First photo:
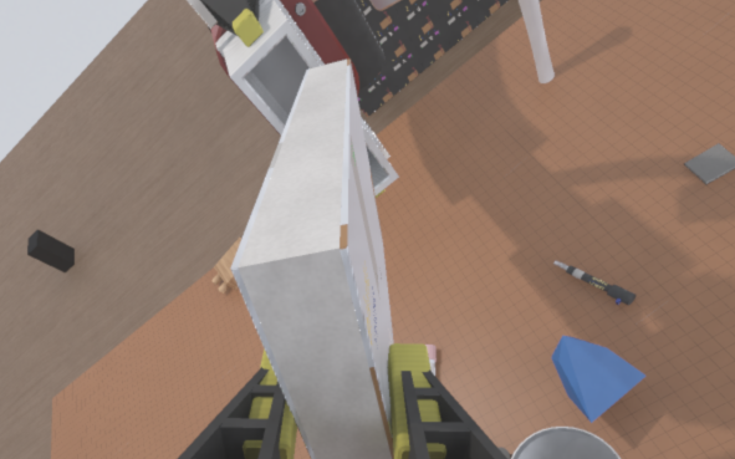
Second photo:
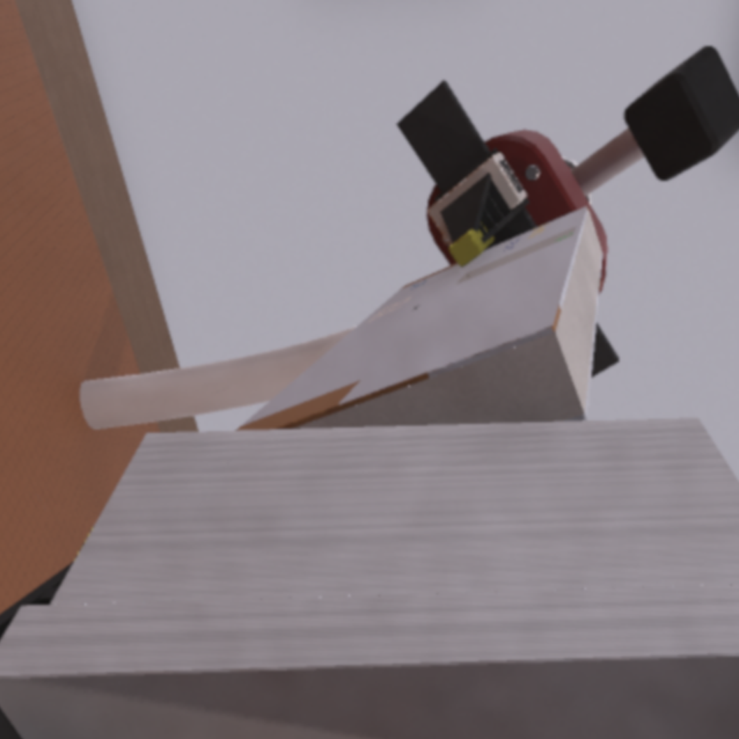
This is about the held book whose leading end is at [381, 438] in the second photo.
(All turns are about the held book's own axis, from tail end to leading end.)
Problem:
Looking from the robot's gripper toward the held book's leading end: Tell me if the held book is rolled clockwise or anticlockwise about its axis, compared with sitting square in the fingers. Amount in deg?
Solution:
anticlockwise, 13°
